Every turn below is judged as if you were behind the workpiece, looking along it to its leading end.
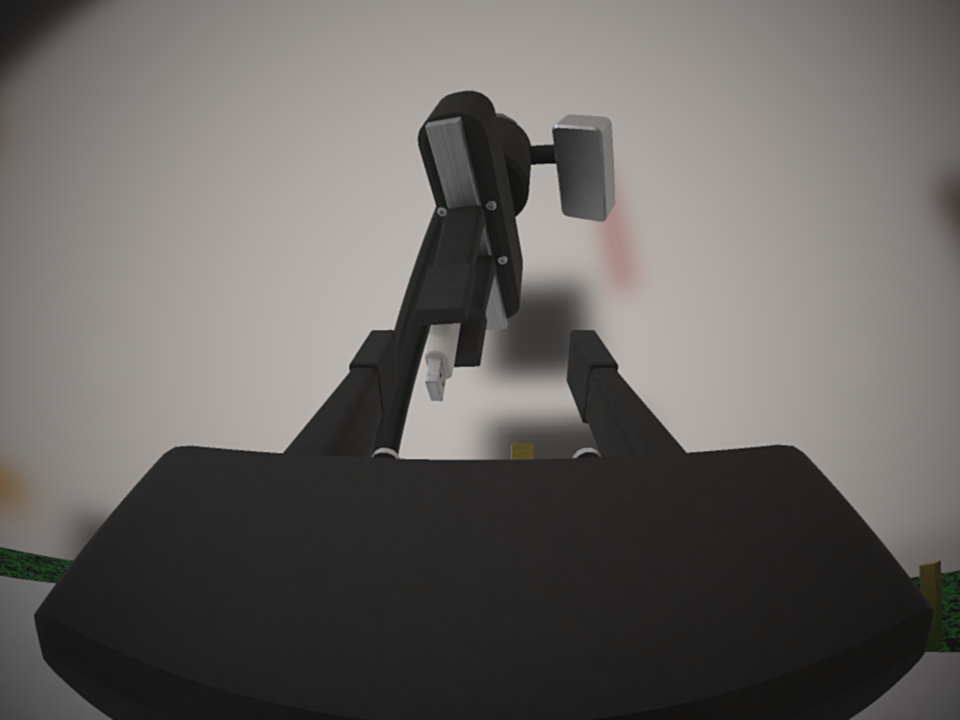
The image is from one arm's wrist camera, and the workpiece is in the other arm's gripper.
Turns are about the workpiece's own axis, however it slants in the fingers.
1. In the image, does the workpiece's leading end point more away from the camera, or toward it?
Toward
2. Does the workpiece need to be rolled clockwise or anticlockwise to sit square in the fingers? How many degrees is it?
Clockwise, 5 degrees
